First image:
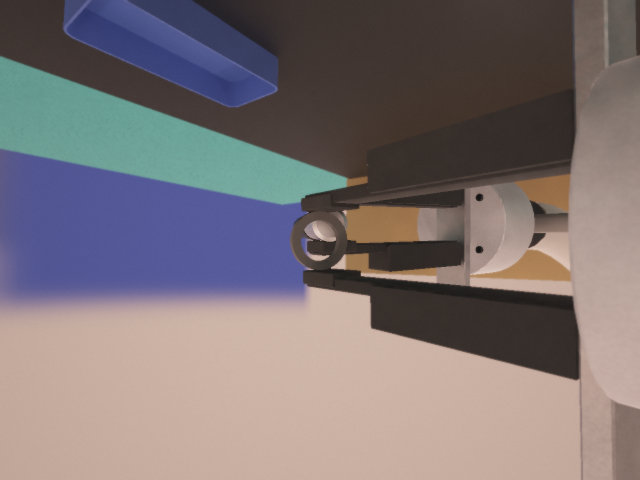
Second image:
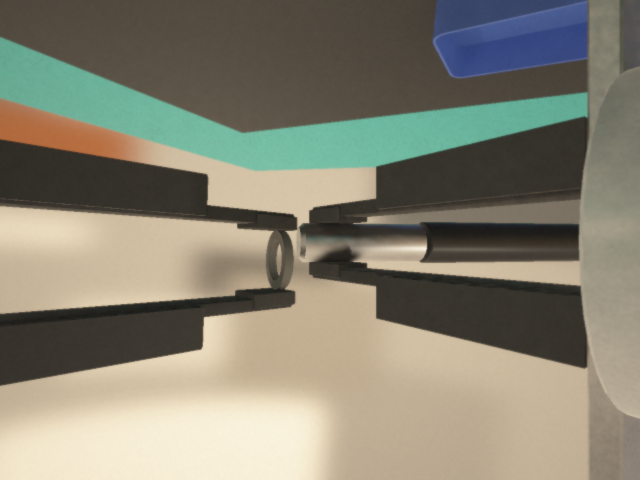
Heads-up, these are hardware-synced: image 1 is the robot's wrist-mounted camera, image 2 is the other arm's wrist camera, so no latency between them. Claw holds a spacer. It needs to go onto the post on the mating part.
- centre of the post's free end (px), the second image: (298,242)
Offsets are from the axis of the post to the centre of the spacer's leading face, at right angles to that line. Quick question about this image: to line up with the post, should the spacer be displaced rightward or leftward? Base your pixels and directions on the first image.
It should be displaced rightward.
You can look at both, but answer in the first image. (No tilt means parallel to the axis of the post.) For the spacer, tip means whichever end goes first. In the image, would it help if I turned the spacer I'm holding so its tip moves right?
Yes
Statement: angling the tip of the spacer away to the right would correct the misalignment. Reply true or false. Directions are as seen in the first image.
true
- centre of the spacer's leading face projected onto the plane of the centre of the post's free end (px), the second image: (296,259)
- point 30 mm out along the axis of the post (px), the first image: (341,222)
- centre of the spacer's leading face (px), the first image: (317,240)
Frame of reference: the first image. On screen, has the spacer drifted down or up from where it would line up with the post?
Down
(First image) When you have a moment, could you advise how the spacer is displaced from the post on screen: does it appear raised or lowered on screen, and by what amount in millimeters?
Lowered, 8.3 mm
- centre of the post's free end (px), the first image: (330,223)
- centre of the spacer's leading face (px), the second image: (283,259)
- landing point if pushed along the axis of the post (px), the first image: (316,240)
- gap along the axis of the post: 6.1 mm
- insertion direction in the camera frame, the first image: [-0.12, -0.03, 0.99]
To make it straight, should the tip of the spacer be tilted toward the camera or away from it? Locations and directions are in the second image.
The tip should be tilted 14° toward the camera.
